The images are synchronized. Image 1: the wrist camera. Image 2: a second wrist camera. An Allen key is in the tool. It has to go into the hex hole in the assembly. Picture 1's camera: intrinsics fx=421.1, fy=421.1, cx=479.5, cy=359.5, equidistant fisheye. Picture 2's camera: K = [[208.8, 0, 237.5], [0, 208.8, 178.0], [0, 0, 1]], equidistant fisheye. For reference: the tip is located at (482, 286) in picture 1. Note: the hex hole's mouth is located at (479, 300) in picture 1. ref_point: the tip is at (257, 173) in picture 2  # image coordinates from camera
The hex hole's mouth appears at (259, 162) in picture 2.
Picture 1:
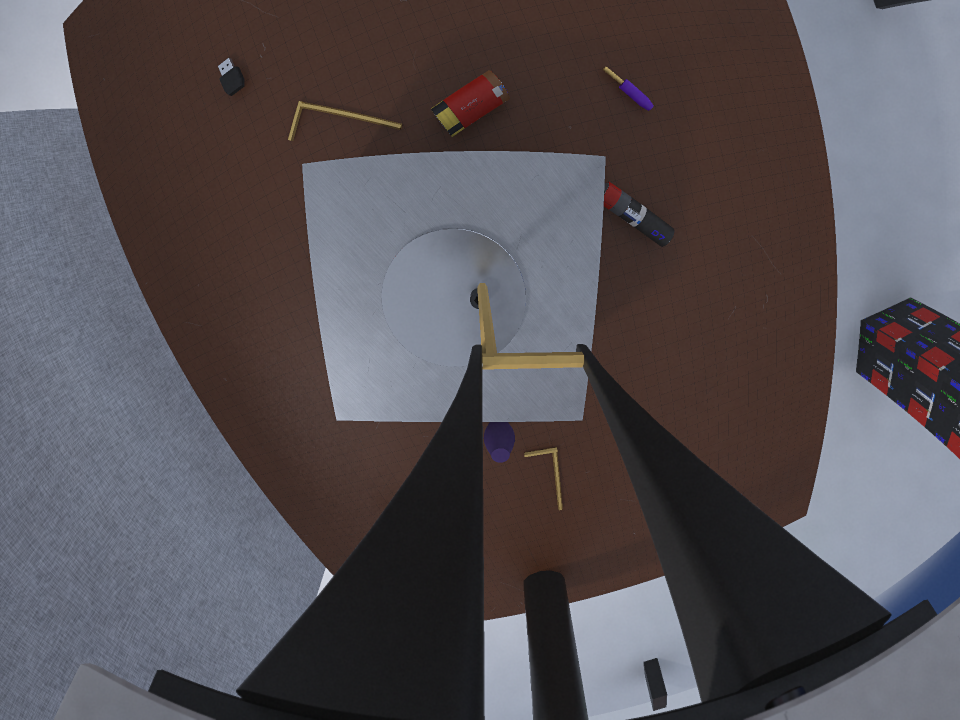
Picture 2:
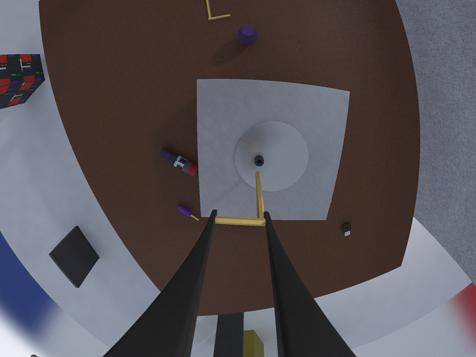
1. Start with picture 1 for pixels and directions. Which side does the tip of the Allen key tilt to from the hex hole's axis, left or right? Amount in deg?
left, 1°
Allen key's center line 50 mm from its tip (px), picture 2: (259, 197)
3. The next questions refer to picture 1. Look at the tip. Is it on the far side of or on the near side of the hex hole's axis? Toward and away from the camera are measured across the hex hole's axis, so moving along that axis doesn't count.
near side
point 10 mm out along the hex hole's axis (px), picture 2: (260, 165)
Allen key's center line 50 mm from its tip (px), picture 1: (486, 322)
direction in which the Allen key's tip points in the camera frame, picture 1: [-0.02, -0.44, 0.90]
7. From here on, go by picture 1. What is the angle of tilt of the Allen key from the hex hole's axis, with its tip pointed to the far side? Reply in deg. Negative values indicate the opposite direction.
0
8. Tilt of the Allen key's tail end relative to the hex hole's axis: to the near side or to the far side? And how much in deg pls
0°
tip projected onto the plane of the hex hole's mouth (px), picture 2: (257, 170)
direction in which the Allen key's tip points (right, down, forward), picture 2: [0.06, -0.39, 0.92]
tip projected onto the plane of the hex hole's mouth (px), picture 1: (482, 282)
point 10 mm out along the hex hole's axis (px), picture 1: (479, 306)
